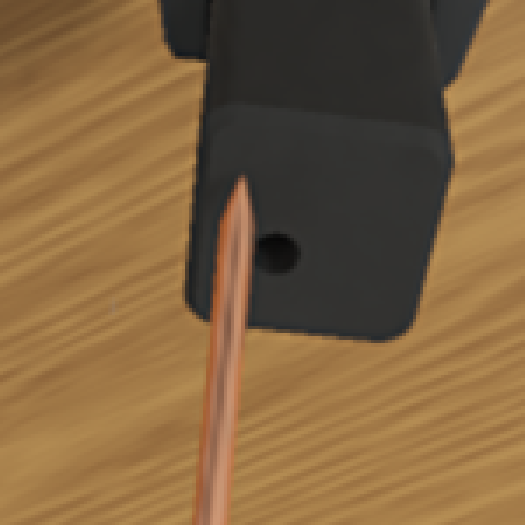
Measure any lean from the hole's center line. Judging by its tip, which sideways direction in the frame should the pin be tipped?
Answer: Left

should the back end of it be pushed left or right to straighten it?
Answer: right

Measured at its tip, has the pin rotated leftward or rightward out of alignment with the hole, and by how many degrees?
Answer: Rightward, 3°

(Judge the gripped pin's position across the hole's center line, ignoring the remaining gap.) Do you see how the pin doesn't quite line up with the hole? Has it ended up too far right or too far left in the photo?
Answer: It's ended up too far left.

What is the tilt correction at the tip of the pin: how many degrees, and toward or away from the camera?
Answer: 35° away from the camera

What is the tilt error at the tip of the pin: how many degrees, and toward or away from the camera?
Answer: 35° toward the camera

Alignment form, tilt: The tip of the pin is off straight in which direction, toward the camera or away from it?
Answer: The tip is off straight by 35° toward the camera.

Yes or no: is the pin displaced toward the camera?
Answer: Yes

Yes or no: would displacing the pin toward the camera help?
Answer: No

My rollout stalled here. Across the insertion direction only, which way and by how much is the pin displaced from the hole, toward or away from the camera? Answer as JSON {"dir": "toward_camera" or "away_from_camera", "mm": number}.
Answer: {"dir": "toward_camera", "mm": 7.0}
